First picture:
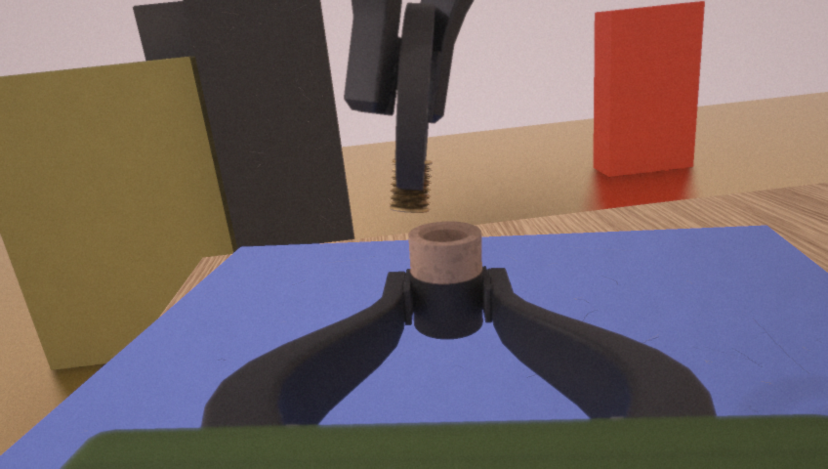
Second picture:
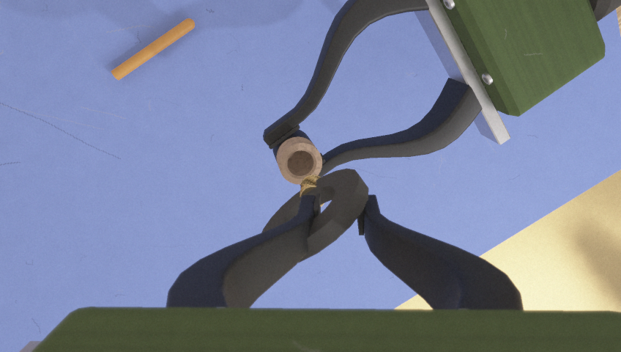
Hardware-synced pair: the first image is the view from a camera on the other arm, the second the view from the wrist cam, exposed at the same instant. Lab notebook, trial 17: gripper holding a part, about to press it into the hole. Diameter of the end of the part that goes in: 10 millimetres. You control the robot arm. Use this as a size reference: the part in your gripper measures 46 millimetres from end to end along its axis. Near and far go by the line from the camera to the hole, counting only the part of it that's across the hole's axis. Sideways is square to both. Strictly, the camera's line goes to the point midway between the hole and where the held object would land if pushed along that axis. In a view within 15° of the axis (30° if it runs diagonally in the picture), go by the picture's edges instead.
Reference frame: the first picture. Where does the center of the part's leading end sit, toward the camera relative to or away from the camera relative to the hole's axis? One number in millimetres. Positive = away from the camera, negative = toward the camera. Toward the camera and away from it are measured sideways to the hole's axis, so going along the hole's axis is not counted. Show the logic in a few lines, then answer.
The first picture: tip at (409, 210), hole at (444, 232)
The second picture: tip at (313, 185), hole at (301, 164)
Let g be the gap along the axis, d the offset away from the first picture's camera, and s the offset to the right in the first picture
s ≈ -8.2 mm
In the first picture it looks 5.7 mm out along the axis: 0.94 g + 0.33 d + 0.01 s = 5.7
In the second picture it looks 0.2 mm across the axis (right is positive): -0.98 d - 0.19 s = 0.2
Solving: g = 5.7 mm, d = 1.4 mm
=> 1.4
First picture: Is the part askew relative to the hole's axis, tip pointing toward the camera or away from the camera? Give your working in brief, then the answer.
If it were straight, the part would be seen about 73° from end-on
It's seen about 83° from end-on
Its back end leans 83 - 73 = 10° away from the camera, so its tip points toward the camera
=> Toward
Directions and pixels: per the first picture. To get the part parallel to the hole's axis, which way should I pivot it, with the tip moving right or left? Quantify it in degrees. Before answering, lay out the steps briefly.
Tip at (409, 210)
30 mm back along its center line: (417, 80)
If it were straight, that would be at (401, 80)
The difference has a component of 15.4 px right
At about 4.44 px/mm, that's 15.4 / 4.44 = 3.5 mm
Its back end leans asin(3.5 / 30) = 7° that way, so its tip points left
=> 7 degrees right
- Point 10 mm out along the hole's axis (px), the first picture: (443, 192)
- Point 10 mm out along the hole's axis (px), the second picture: (305, 172)
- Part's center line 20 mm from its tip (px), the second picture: (312, 207)
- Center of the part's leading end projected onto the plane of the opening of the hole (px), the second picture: (310, 180)
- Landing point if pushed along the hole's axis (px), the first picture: (410, 232)
